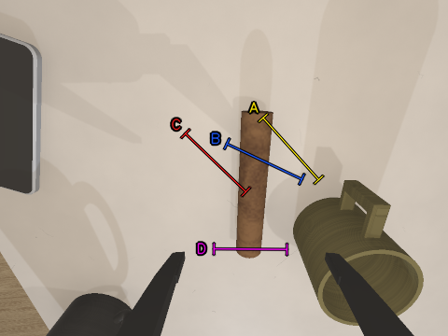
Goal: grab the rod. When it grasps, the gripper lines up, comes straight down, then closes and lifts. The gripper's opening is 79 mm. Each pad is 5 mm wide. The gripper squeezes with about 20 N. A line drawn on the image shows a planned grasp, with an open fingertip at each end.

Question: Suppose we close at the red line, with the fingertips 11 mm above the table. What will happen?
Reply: A finger hits the rod on the way in.
